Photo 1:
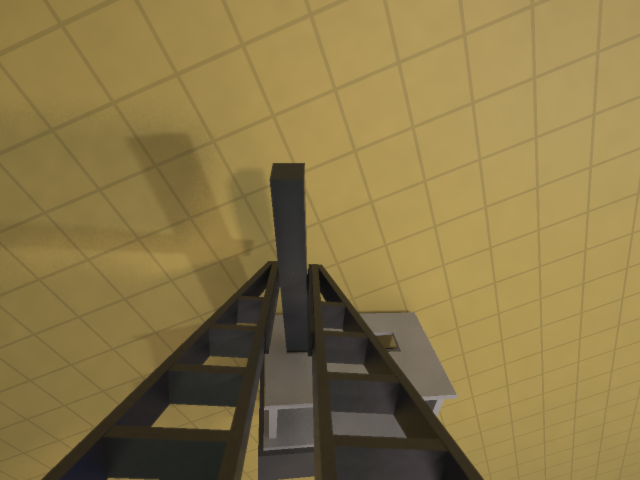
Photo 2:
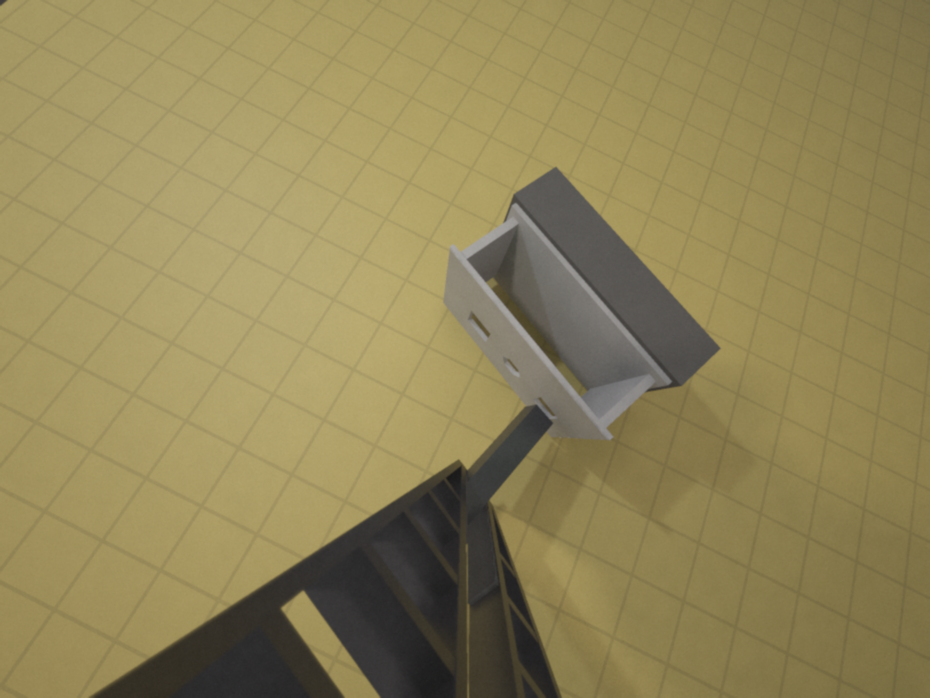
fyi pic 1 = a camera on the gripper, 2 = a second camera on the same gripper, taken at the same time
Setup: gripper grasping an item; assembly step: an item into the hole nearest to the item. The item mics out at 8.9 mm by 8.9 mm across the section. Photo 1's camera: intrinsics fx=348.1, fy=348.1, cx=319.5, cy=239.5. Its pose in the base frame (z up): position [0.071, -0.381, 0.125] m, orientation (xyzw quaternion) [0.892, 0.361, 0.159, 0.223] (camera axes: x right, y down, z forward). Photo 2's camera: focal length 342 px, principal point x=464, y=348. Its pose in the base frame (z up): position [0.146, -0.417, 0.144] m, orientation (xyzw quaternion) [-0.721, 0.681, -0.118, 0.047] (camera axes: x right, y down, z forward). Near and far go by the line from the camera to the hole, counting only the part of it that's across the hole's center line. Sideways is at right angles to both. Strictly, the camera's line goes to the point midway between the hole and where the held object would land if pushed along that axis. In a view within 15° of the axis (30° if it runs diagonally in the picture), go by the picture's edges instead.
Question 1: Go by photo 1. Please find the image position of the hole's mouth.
x=297, y=344
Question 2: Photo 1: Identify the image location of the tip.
x=297, y=340
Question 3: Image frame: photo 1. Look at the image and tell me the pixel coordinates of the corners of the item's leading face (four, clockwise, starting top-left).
x=287, y=331, x=308, y=331, x=308, y=350, x=286, y=350
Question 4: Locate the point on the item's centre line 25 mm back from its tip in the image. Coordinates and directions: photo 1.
x=295, y=302
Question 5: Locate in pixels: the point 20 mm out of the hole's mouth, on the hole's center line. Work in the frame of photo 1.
x=299, y=309
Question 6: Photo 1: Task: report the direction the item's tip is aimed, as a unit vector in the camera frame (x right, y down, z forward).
[-0.01, 0.76, 0.65]
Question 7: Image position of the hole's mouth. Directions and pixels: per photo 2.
x=544, y=408
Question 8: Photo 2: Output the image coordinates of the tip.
x=538, y=414
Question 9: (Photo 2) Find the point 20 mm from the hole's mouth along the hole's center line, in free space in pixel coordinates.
x=503, y=444
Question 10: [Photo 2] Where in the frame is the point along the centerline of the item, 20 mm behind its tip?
x=503, y=455
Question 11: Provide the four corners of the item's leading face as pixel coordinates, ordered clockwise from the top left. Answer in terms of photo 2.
x=524, y=406, x=536, y=404, x=553, y=423, x=540, y=424
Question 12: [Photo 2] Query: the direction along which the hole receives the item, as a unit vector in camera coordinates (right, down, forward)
[0.78, -0.59, 0.22]
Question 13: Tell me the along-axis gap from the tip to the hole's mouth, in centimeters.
0.36
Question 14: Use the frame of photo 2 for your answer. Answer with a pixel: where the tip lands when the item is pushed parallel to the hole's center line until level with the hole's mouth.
x=545, y=408
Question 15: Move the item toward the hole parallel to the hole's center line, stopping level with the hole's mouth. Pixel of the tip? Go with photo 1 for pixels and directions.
x=297, y=347
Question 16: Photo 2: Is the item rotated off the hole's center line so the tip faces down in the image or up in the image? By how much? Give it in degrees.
7 degrees up
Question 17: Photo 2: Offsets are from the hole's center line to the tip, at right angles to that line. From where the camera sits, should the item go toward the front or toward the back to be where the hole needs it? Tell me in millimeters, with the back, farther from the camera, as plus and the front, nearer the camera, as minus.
+1.2 mm
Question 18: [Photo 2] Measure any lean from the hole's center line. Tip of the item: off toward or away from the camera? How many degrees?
Away, 9°
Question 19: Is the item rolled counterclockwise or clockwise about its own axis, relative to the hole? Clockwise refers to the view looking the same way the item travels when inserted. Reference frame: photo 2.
Clockwise
